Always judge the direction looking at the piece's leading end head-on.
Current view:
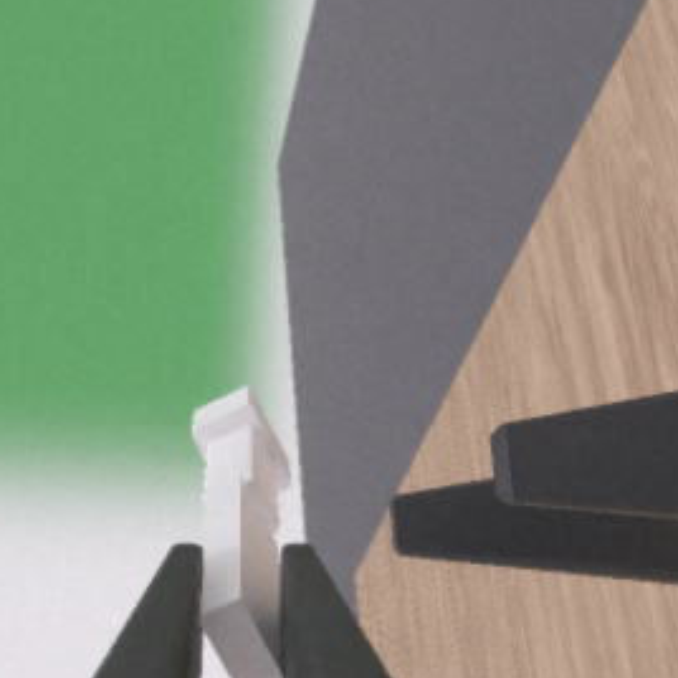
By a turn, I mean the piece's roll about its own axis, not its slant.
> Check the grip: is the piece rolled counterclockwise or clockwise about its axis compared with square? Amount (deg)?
26° clockwise

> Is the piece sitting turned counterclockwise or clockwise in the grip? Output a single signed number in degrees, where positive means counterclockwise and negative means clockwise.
-26
